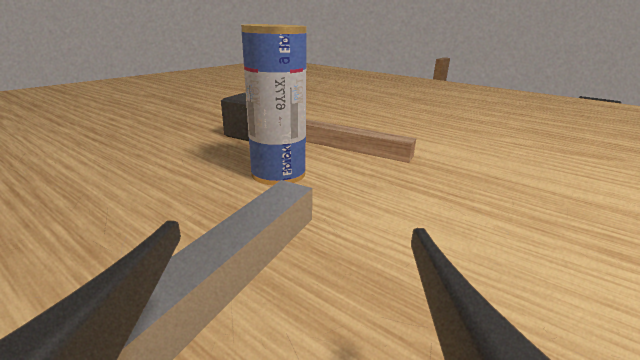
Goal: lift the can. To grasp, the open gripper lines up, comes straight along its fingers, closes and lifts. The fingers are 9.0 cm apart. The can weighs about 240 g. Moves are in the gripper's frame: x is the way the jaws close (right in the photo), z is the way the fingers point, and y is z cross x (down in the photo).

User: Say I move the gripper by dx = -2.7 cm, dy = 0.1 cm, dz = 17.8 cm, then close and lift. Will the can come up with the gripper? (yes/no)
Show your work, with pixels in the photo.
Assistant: Open fingertips: [227, 111] and [332, 114]
Their height above the table: 6.6 cm
Way in: clear.
The fingers overlap it by 0.7 cm from their tips.
They meet a corner or a slope.
That's too steep for friction to hold.
Answer: no

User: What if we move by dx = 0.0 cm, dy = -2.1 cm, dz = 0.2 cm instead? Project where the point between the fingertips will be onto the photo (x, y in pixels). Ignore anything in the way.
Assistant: [294, 182]

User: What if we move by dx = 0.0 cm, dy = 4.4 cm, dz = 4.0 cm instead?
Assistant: [301, 258]
